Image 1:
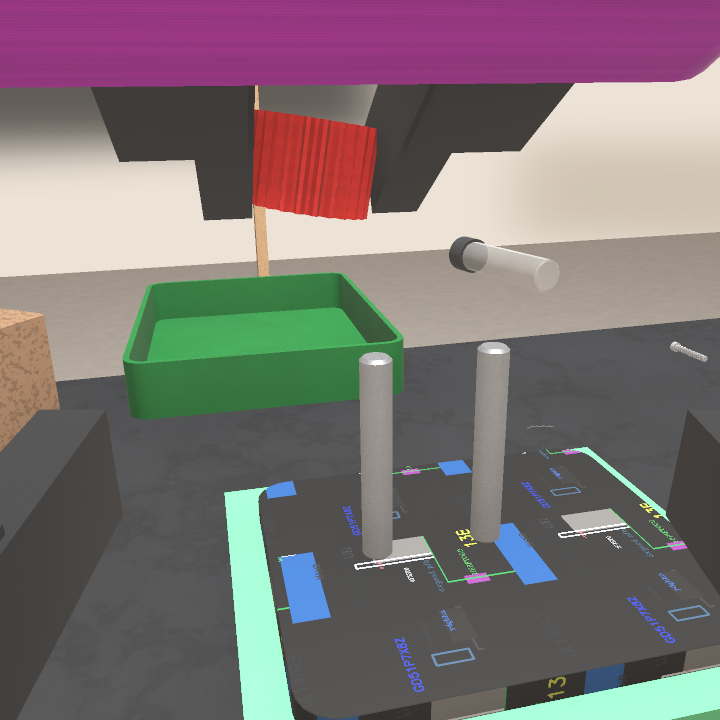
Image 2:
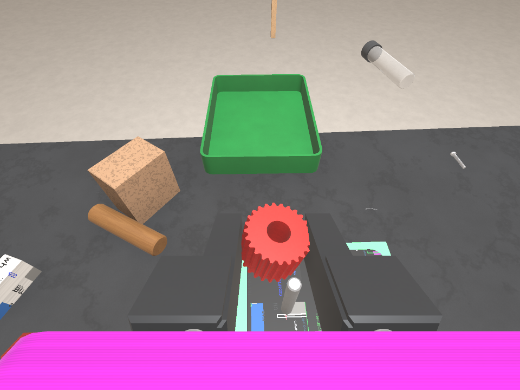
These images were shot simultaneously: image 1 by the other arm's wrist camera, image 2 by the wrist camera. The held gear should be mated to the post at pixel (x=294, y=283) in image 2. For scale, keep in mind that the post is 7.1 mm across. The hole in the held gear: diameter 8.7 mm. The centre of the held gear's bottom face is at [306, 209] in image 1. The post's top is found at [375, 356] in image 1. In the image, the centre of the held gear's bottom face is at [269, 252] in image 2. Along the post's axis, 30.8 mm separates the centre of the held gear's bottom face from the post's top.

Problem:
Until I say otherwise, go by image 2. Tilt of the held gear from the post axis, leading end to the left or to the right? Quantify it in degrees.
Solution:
Left, 9°
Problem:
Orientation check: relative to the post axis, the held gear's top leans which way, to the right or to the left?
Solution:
Right
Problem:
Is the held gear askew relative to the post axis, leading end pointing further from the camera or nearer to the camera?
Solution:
Nearer
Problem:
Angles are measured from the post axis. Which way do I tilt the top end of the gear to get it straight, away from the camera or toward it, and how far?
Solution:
Toward the camera, 2 degrees
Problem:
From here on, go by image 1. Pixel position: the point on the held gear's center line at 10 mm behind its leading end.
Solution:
[312, 156]
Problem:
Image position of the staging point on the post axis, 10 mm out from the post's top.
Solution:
[375, 310]
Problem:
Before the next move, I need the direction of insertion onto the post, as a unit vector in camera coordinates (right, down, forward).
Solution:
[0.02, 0.95, 0.33]
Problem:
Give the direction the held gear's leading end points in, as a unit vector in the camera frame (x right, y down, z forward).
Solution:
[-0.15, 0.95, 0.29]
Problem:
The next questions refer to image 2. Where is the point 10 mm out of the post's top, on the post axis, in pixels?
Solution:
[296, 276]
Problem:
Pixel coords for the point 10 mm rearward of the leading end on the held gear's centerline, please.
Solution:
[274, 240]
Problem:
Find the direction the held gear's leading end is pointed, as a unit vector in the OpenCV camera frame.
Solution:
[-0.17, 0.60, 0.78]
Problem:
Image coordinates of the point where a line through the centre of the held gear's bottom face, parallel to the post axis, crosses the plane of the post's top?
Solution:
[267, 278]
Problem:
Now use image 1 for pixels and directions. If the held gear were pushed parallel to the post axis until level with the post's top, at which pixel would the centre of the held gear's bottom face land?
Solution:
[312, 357]
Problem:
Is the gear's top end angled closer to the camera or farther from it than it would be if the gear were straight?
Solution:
It's angled farther from the camera.
